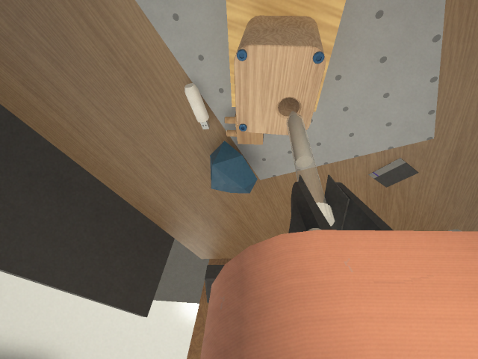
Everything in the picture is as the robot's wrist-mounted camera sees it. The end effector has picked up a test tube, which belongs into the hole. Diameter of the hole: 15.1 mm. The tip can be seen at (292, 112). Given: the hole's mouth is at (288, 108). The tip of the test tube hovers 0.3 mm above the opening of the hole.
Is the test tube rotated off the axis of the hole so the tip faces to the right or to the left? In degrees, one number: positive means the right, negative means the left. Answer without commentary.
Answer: -7

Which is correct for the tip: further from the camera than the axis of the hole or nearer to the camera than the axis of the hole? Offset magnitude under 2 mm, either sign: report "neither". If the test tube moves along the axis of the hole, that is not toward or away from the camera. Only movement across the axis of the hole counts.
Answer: Further

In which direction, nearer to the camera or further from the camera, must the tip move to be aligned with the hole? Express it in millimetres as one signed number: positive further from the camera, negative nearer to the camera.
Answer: -3.6

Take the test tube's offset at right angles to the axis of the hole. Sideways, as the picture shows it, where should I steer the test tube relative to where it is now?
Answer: Further left

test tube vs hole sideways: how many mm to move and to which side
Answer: 2.7 mm, left
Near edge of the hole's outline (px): (288, 98)
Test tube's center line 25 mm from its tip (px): (297, 134)
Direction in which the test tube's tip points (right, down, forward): [0.02, -0.77, 0.64]
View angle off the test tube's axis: 35 deg
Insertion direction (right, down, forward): [0.14, -0.76, 0.63]
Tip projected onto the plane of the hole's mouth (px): (292, 112)
